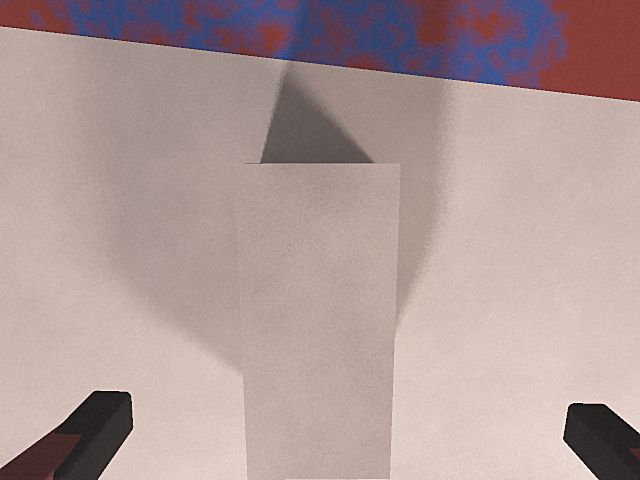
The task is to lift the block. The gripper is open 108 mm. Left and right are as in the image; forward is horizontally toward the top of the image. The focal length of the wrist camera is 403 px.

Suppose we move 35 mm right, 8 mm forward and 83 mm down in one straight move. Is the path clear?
No
